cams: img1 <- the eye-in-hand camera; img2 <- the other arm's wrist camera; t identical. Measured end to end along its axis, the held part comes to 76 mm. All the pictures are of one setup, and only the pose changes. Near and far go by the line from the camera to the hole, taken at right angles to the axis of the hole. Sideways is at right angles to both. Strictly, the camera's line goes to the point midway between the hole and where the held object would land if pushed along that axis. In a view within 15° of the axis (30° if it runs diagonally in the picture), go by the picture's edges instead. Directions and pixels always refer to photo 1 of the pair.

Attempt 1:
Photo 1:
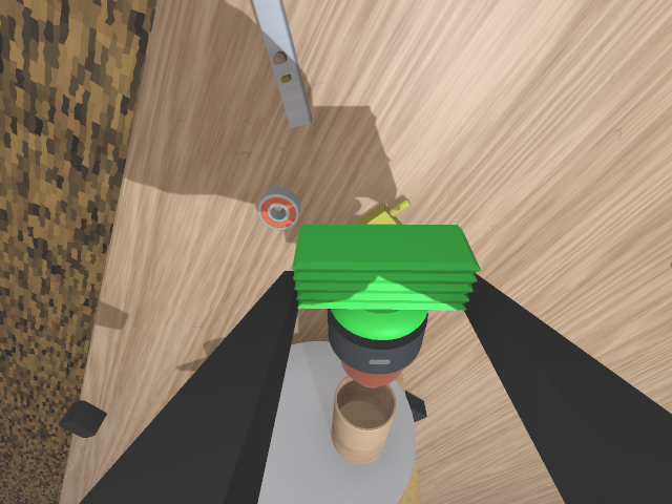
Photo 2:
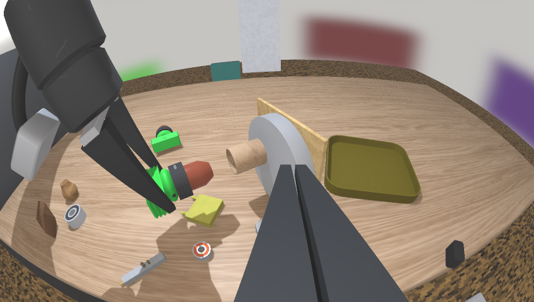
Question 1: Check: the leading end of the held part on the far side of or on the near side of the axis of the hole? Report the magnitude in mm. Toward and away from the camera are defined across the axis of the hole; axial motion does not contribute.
far side, 0.2 mm
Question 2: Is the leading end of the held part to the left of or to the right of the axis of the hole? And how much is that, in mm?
left, 0.1 mm
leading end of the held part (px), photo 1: (370, 370)
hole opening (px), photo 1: (365, 399)
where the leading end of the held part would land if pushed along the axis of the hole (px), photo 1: (365, 398)
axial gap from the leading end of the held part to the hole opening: 25.4 mm

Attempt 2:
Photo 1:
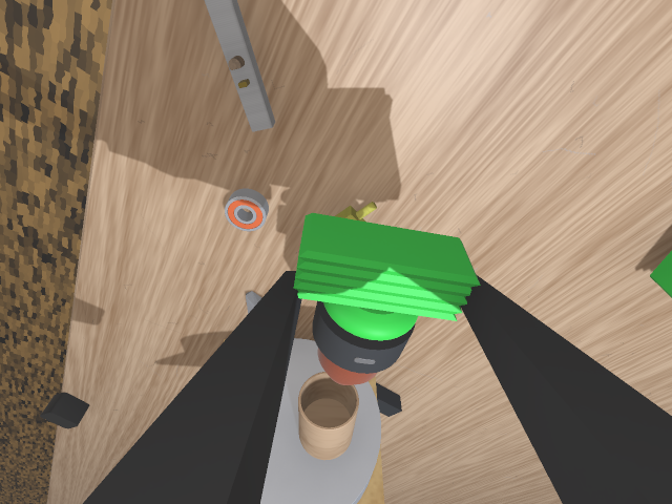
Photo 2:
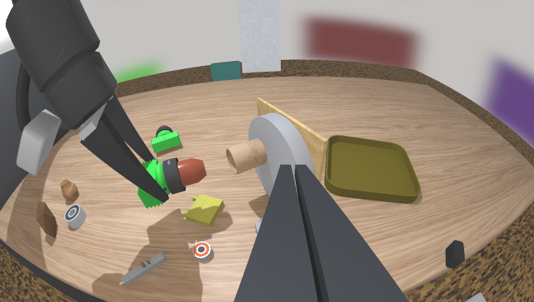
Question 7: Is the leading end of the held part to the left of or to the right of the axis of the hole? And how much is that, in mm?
right, 5.9 mm
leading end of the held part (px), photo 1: (344, 367)
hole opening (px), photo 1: (328, 398)
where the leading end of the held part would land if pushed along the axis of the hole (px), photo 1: (340, 399)
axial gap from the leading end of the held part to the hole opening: 30.5 mm

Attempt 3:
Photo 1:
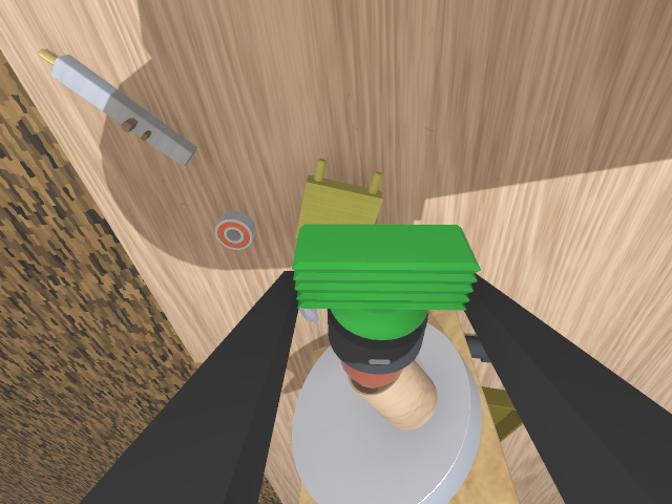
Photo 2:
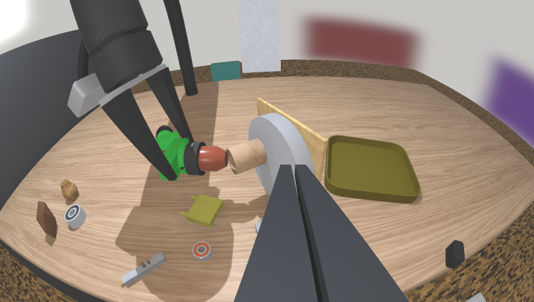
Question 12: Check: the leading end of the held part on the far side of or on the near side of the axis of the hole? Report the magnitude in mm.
near side, 4.8 mm
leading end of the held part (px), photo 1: (370, 370)
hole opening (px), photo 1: (375, 364)
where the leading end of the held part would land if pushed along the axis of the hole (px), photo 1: (376, 375)
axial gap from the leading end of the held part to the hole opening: 4.9 mm
